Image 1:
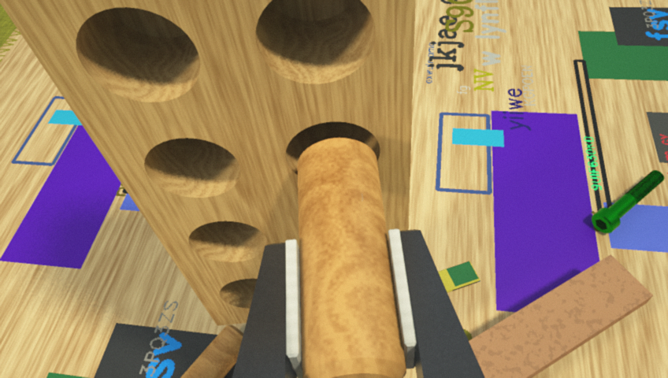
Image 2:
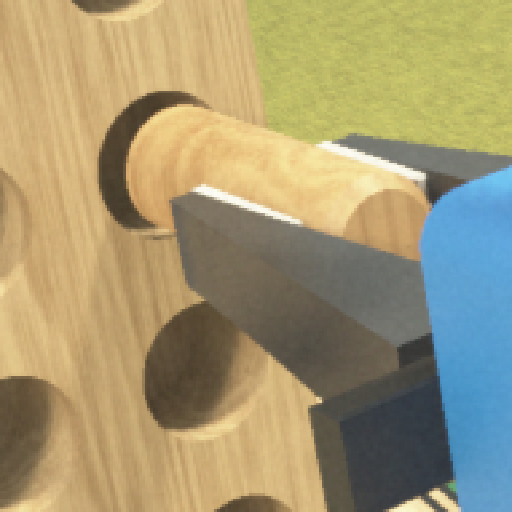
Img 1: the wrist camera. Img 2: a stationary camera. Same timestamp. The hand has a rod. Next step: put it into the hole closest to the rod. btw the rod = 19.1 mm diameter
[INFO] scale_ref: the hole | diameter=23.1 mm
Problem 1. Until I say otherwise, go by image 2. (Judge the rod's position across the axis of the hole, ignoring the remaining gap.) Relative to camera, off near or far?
Far
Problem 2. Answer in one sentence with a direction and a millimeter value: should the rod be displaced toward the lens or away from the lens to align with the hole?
It should be displaced 0.6 mm toward the lens.
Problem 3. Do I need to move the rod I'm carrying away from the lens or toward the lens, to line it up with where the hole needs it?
I need to move it toward the lens.
